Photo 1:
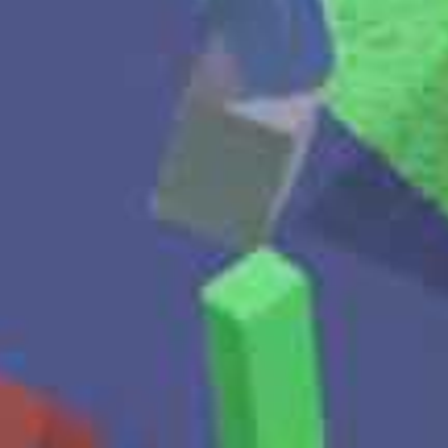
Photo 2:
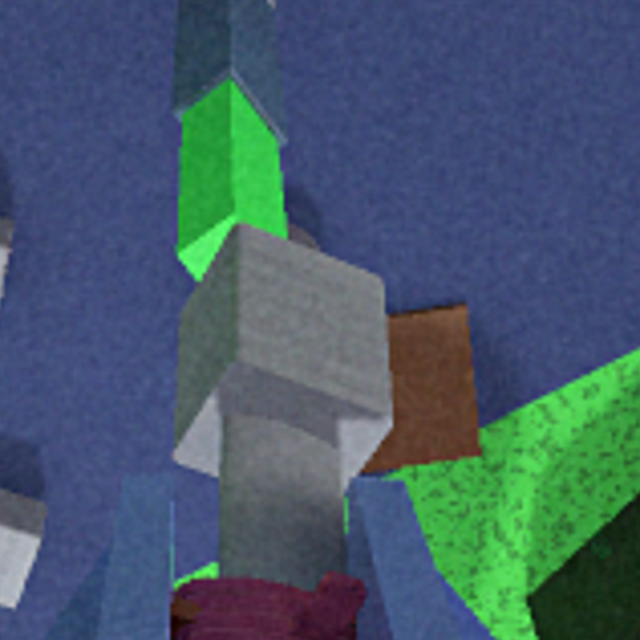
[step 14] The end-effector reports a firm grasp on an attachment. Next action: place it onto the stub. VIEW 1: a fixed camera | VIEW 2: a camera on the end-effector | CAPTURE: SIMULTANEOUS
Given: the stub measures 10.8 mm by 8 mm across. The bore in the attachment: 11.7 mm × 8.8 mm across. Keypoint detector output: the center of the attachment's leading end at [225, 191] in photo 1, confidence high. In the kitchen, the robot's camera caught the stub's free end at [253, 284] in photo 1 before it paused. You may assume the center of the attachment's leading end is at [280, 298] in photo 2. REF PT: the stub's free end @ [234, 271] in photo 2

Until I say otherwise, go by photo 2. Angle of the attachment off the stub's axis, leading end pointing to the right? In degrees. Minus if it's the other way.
+2
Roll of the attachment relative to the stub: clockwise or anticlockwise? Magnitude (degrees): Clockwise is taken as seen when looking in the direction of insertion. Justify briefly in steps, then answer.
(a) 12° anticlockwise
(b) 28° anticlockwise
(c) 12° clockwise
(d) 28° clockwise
Across its leading end, its midline runs from [205, 268] to [354, 326]
Matched to the stub, that would run from [230, 243] to [327, 349]
So it's rolled about 28° anticlockwise
Final answer: b
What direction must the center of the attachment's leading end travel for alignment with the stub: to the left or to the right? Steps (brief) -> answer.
Leading end at [280, 298], stub at [234, 271]
Gap along the axis ≈ 12.7 mm
Pushed straight on, it lands at [276, 254]
Its miss has a component of 42.9 px to the right
Scale that way ≈ 9.01 px/mm
Offset = 42.9 / 9.01 = 4.8 mm
Final answer: left
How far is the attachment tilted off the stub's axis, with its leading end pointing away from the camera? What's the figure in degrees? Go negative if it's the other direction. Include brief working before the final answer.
If it were straight, the attachment would be seen about 22° from end-on
It's seen about 39° from end-on
Its tail end leans 39 - 22 = 17° further from the camera, so its leading end points nearer to the camera
Final answer: -17
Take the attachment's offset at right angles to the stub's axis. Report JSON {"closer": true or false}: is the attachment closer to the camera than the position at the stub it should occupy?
{"closer": true}
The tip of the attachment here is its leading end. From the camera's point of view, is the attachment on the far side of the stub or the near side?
The near side
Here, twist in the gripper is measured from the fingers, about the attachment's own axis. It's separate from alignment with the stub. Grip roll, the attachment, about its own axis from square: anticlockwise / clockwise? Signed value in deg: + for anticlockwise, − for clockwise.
-24
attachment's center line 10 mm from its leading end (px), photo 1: [242, 136]
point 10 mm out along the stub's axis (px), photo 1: [247, 230]
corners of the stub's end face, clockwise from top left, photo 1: [201, 292], [263, 246], [306, 277], [243, 323]
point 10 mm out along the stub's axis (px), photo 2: [236, 305]
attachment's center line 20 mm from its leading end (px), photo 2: [281, 428]
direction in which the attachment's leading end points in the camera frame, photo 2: [0.02, -0.72, 0.70]
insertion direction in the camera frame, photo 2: [0.00, -0.49, 0.87]
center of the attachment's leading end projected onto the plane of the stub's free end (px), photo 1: [234, 260]
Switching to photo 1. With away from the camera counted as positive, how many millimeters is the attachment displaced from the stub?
4.6 mm
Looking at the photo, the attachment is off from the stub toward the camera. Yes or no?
No
